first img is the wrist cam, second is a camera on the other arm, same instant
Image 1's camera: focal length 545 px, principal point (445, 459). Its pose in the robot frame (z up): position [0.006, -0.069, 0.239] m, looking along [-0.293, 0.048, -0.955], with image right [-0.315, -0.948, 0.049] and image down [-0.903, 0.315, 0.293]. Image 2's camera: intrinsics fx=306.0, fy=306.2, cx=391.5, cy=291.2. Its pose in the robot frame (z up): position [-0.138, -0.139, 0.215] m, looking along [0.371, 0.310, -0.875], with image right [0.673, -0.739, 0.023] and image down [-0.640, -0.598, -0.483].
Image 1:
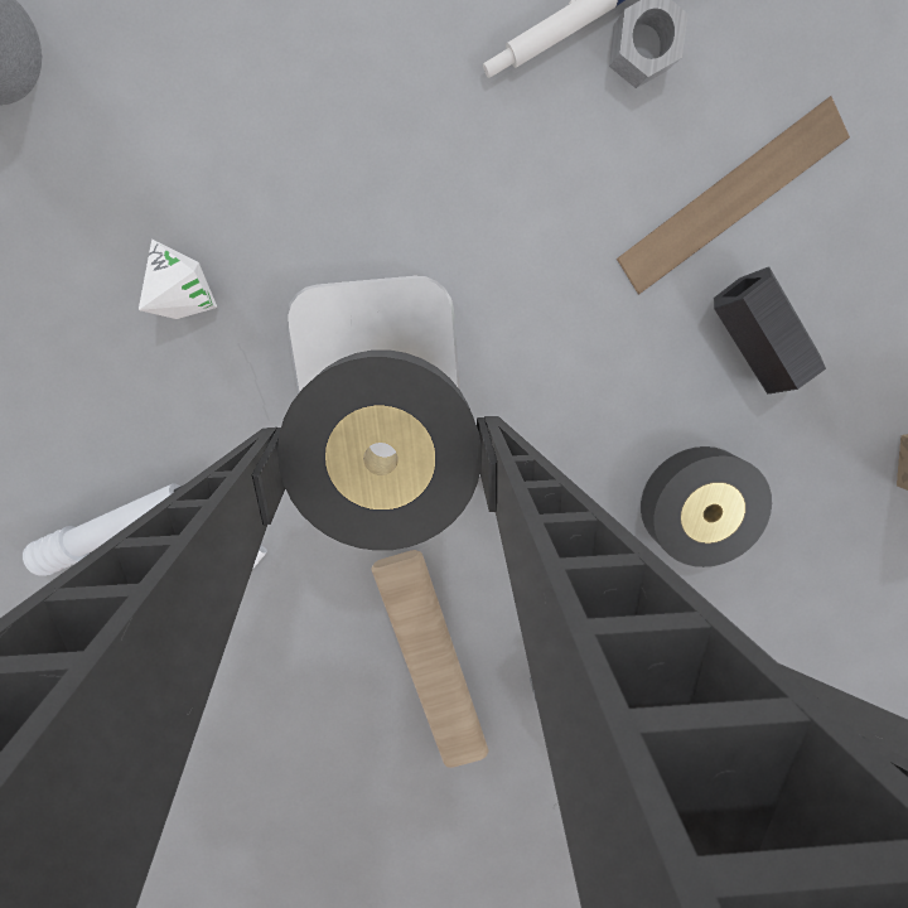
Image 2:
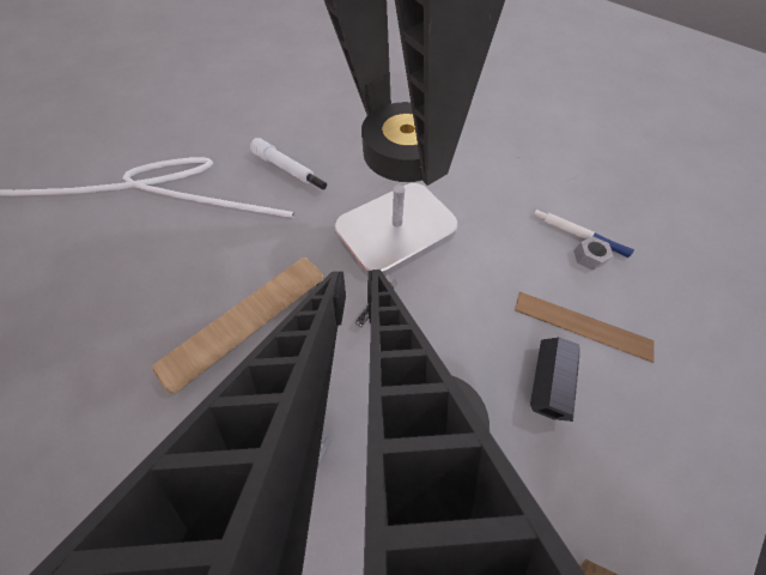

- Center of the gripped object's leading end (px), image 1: (384, 442)
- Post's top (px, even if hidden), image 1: (374, 417)
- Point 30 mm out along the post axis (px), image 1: (364, 444)
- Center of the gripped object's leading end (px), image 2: (405, 153)
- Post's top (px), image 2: (399, 188)
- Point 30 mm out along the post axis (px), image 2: (401, 145)
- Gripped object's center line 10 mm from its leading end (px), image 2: (406, 135)
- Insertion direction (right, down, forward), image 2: [-0.02, 0.48, 0.88]
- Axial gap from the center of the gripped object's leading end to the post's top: 28.2 mm
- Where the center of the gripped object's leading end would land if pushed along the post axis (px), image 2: (402, 193)
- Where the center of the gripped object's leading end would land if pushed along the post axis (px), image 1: (389, 417)

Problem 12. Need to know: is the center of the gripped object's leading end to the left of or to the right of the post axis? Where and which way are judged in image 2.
Right

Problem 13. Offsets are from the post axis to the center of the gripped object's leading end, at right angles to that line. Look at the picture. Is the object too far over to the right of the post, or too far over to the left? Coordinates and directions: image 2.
right

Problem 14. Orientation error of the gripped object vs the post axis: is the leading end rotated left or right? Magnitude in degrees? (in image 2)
Right, 0.8°

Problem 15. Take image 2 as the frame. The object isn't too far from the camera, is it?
No, it isn't.

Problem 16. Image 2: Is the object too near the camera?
Yes

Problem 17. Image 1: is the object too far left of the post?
no

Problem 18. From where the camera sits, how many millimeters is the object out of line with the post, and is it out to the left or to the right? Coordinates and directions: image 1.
4.6 mm, to the right
